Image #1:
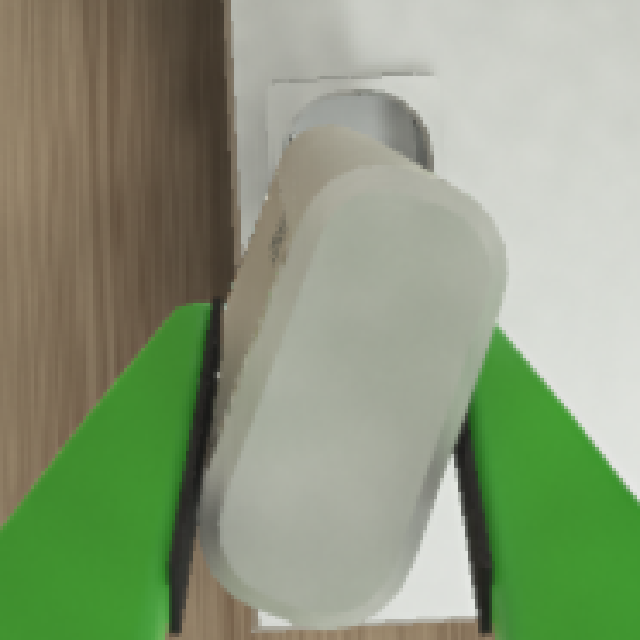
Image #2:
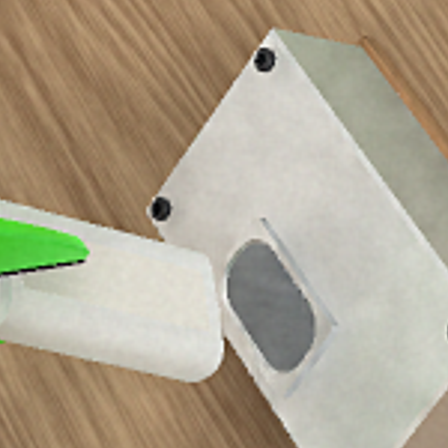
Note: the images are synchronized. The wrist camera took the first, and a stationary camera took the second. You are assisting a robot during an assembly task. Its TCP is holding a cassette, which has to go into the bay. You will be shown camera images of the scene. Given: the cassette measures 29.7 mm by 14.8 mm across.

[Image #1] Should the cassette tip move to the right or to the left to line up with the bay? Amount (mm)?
right, 5.8 mm

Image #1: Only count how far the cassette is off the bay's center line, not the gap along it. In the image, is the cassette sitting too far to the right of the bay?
No

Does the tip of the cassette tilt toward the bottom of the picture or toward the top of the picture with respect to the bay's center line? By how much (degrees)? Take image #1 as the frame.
down, 3°

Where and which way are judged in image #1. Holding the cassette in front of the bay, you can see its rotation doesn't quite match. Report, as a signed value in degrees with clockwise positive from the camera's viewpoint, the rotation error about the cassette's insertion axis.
+24 degrees

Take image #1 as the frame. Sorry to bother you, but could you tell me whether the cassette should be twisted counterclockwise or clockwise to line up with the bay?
Counterclockwise

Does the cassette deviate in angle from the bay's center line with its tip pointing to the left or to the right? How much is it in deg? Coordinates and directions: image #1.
left, 4°

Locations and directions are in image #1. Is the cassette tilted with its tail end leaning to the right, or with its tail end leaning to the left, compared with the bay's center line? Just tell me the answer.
right

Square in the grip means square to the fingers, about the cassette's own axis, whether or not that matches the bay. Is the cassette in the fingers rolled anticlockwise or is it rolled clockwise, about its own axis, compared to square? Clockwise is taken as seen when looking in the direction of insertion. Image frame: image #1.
clockwise

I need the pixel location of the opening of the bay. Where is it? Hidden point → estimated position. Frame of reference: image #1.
[360, 226]

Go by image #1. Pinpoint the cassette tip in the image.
[312, 255]

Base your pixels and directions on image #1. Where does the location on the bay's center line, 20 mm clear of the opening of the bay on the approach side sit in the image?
[364, 259]

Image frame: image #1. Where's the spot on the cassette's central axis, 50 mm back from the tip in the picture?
[342, 351]

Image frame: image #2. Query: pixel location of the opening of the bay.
[267, 306]

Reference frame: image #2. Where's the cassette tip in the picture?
[199, 318]

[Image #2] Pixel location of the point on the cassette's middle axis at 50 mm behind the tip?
[28, 276]

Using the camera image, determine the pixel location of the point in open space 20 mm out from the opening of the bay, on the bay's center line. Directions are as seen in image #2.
[202, 298]

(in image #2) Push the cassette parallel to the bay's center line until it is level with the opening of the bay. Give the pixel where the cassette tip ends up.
[254, 325]

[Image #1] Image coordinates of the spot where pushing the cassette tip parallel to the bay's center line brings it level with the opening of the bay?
[314, 228]
